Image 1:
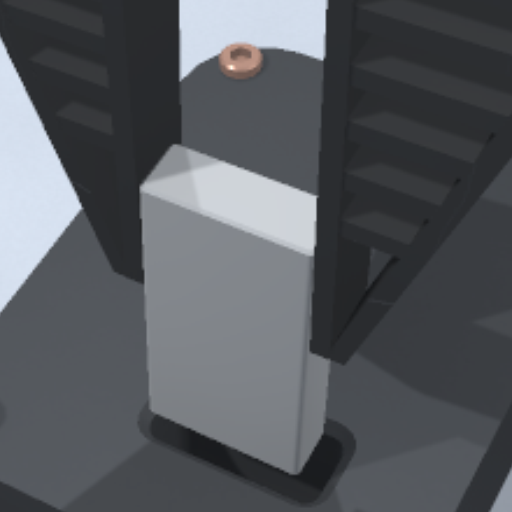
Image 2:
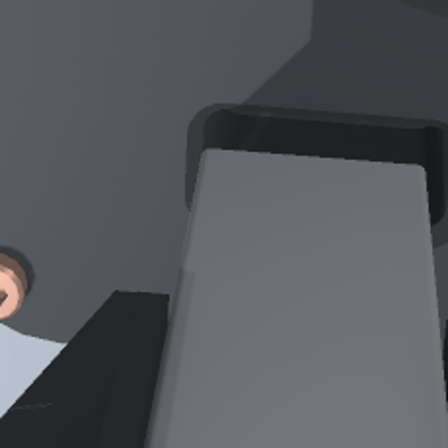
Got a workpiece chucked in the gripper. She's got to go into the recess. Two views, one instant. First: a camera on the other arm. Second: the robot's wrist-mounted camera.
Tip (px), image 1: (235, 421)
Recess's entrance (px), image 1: (245, 432)
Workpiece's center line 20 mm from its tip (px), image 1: (238, 304)
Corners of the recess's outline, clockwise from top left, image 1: (183, 366), (350, 437), (312, 502), (142, 426)
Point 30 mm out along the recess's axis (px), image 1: (248, 249)
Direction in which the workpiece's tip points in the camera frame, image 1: [0.07, 0.65, 0.75]
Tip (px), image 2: (311, 192)
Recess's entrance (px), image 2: (324, 176)
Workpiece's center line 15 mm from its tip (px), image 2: (304, 313)
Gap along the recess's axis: 1.8 mm
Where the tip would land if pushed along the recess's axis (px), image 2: (312, 179)
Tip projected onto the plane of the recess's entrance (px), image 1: (235, 431)

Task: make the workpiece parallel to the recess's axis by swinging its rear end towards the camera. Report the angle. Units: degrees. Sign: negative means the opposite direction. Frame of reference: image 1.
0

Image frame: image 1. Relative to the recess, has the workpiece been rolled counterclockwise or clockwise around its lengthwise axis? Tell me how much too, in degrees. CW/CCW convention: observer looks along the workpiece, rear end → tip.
0°

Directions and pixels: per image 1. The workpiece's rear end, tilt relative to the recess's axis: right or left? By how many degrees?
0°
